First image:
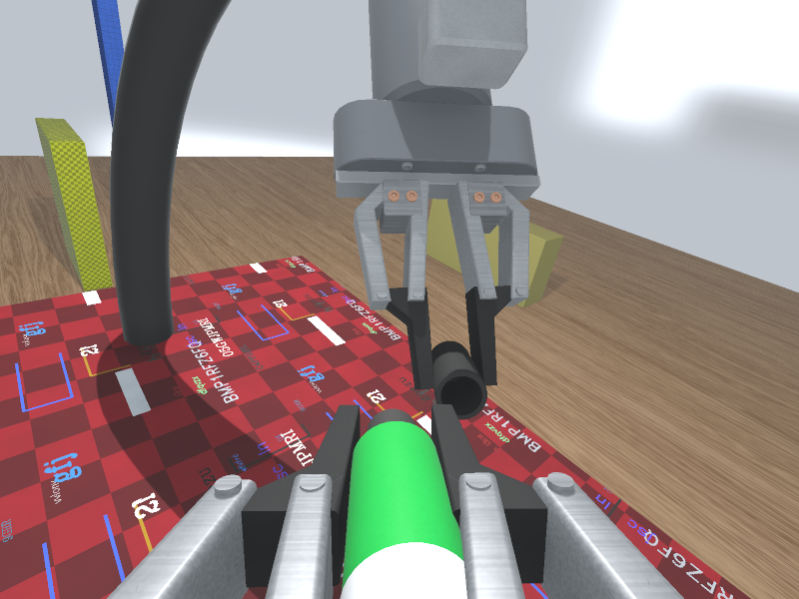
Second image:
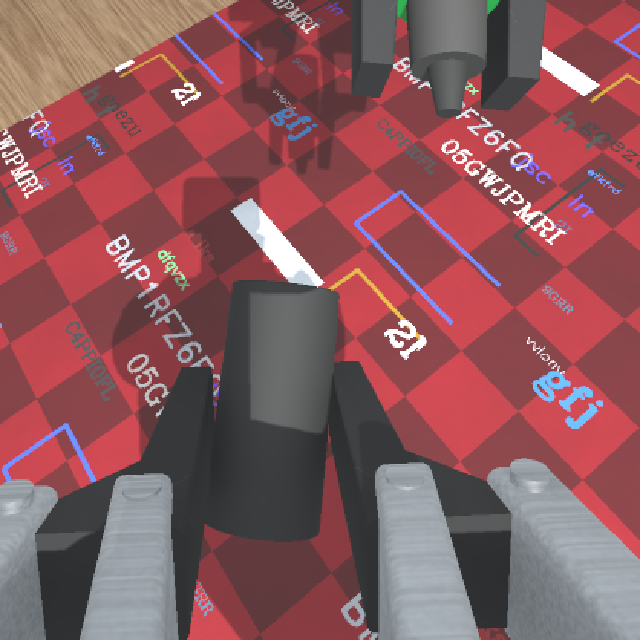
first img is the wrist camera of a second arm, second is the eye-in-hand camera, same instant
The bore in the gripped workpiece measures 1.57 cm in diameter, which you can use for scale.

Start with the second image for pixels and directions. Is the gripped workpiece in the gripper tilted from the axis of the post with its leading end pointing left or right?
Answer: right
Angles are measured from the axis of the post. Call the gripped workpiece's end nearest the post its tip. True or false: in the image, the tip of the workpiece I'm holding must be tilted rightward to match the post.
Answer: False
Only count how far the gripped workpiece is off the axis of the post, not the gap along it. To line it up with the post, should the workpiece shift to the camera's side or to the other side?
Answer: the camera's side
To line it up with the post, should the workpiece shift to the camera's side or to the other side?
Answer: the camera's side
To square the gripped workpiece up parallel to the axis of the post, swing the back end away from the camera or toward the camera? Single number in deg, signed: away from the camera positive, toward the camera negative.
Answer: 1
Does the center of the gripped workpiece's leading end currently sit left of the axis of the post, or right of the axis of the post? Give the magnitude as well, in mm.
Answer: left, 29 mm
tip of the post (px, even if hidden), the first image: [390, 417]
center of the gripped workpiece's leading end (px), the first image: [461, 396]
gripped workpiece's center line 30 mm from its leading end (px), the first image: [451, 368]
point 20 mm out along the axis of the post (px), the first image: [387, 390]
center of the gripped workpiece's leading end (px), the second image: [286, 288]
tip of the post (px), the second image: [449, 113]
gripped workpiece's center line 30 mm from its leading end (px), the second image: [267, 463]
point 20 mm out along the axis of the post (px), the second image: [451, 221]
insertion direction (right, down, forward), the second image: [0.04, -0.97, 0.23]
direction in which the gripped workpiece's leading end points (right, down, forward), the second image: [0.11, -0.97, 0.24]
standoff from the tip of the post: 32 mm
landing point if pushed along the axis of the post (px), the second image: [291, 122]
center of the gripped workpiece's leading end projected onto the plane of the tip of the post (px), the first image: [484, 439]
